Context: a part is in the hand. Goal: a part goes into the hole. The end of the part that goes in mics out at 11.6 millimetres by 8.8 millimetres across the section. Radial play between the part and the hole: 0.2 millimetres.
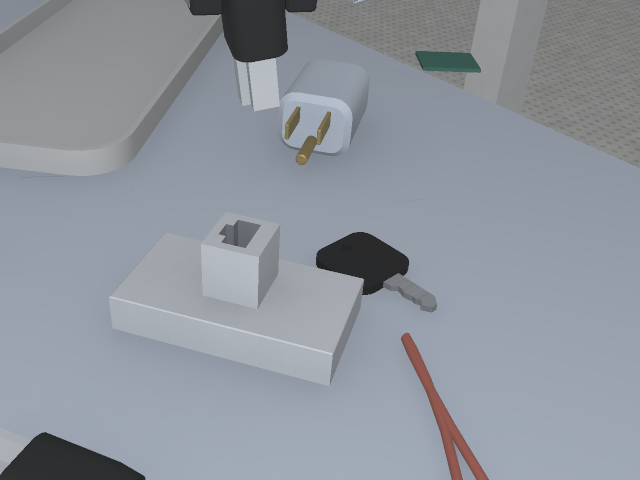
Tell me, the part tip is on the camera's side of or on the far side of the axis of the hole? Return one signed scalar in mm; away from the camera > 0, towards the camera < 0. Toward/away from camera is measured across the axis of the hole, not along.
+5.6

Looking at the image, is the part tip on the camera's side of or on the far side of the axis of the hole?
Far side

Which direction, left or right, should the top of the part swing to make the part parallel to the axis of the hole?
Right

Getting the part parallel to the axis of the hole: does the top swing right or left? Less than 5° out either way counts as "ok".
Right

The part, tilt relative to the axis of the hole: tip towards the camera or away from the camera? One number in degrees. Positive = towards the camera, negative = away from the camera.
-9

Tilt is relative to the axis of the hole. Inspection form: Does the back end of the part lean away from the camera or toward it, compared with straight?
The back end leans 9° toward the camera.

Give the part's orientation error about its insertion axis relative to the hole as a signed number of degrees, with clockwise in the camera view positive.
-34°

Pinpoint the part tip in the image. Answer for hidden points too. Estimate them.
[261, 97]

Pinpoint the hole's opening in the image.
[241, 233]

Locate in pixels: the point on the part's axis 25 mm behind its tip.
[251, 4]

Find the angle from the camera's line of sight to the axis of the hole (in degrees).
56°

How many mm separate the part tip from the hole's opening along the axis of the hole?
38.1 mm

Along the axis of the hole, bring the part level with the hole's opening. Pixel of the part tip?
[258, 222]

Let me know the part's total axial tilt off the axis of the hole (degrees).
11°
